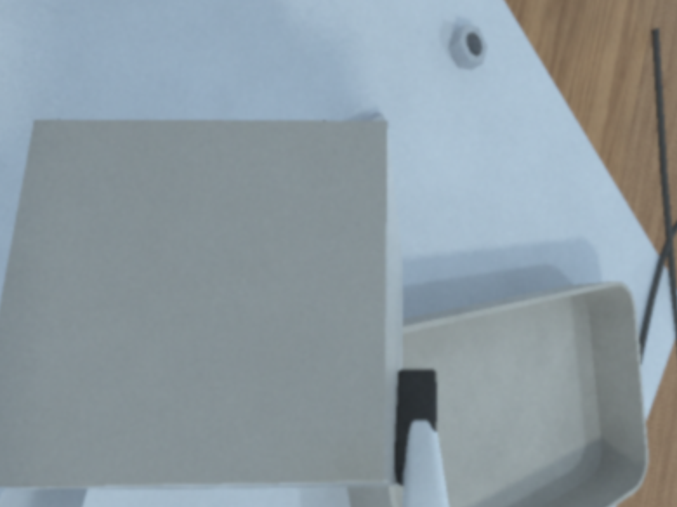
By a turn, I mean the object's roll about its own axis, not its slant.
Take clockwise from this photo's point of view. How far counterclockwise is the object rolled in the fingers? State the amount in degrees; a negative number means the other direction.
-1.4
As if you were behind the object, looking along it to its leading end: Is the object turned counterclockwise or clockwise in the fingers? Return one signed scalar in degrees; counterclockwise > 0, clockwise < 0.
-1.4
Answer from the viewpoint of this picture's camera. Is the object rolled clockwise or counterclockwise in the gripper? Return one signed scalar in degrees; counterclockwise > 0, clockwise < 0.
-1.4
